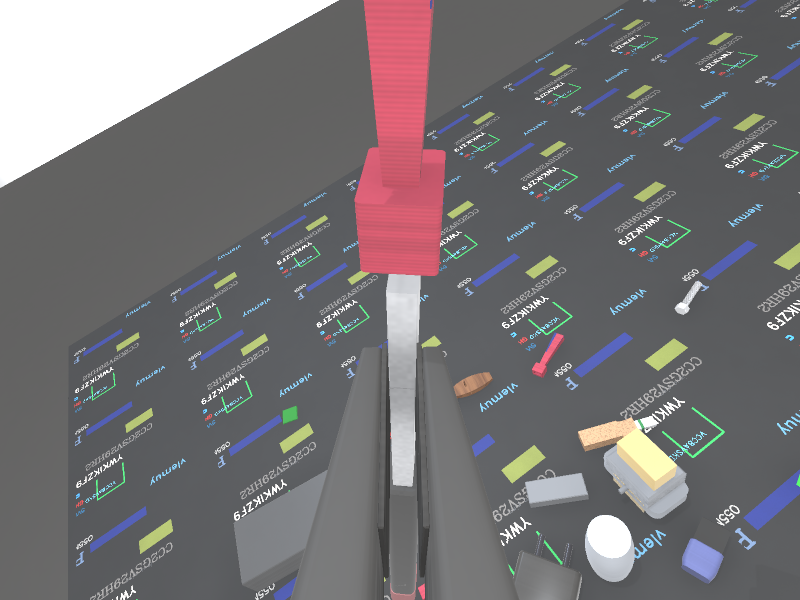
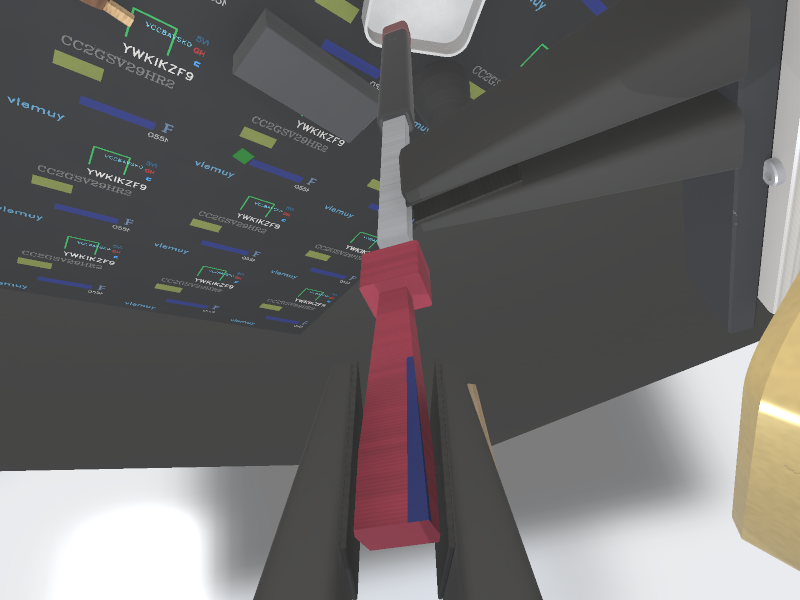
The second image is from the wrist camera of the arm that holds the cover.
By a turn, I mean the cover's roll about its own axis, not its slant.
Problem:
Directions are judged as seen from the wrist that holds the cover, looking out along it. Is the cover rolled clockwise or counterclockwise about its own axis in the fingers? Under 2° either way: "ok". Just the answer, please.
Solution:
counterclockwise
